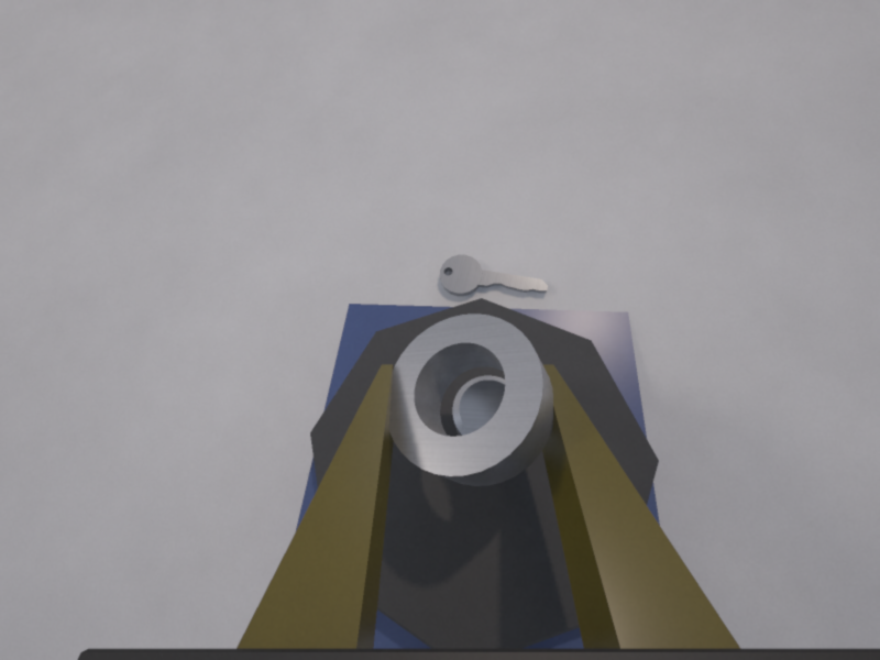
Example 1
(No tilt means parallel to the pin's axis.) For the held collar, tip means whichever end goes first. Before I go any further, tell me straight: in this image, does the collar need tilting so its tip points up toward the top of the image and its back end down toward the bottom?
Yes

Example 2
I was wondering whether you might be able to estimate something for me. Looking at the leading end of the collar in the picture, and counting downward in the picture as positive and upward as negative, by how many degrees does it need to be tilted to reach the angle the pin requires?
-3°

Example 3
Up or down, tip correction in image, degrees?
Up 3°

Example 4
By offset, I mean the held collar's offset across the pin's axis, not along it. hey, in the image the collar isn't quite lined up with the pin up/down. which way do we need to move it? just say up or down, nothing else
up

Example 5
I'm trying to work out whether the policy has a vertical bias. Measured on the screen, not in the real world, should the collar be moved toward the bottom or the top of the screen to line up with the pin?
Top

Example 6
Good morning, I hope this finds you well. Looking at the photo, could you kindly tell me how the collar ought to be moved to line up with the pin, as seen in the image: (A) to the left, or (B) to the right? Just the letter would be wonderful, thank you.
B

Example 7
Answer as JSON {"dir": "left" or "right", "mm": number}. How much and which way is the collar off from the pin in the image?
{"dir": "left", "mm": 2.8}

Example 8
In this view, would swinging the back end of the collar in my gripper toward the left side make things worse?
Yes

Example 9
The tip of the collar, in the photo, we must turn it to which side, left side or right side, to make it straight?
left

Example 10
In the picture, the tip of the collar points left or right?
right
